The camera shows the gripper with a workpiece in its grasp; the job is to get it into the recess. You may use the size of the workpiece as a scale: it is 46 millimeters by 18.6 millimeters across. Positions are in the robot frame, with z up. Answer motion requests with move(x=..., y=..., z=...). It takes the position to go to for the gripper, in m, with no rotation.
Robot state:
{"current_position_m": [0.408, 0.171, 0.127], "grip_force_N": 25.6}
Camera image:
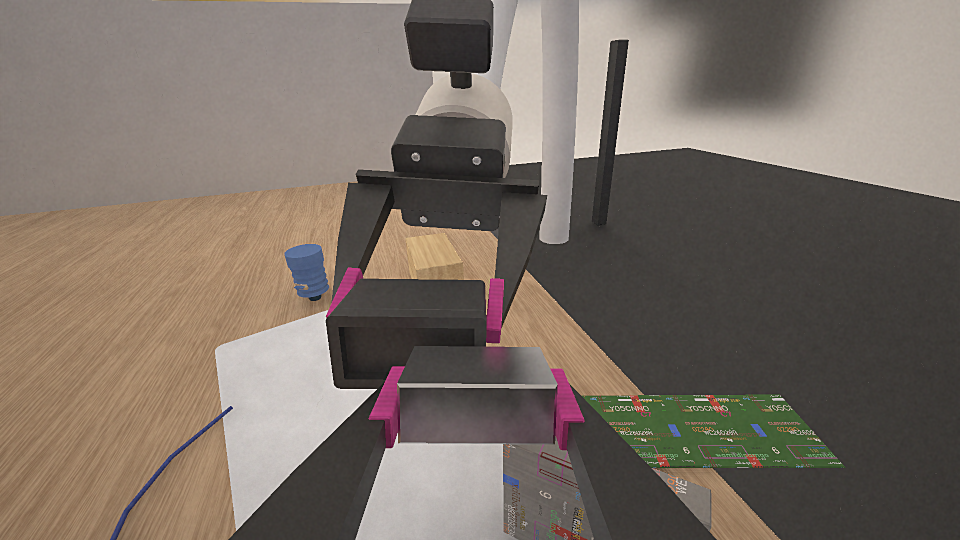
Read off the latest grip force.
25.6 N
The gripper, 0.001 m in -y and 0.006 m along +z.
move(x=0.408, y=0.170, z=0.133)
